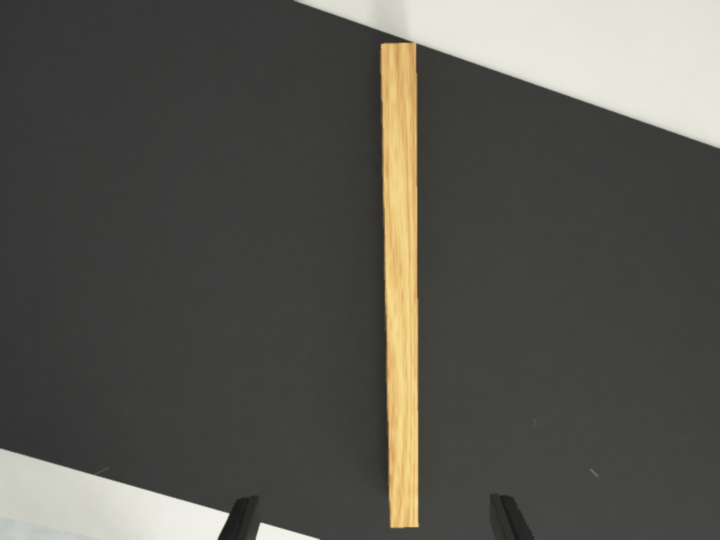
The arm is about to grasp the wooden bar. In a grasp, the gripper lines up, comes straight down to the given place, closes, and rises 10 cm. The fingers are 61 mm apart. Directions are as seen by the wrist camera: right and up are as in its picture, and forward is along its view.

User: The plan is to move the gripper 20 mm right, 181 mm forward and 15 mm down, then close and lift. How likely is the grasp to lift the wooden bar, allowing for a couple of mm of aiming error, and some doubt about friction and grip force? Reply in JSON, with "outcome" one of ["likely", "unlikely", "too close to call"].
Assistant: {"outcome": "likely"}

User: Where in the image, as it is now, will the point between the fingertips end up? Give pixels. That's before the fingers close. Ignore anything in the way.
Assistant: (400, 400)

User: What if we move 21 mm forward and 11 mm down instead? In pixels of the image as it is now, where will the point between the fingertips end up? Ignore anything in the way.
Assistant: (372, 514)

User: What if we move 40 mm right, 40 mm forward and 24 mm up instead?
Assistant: (487, 385)
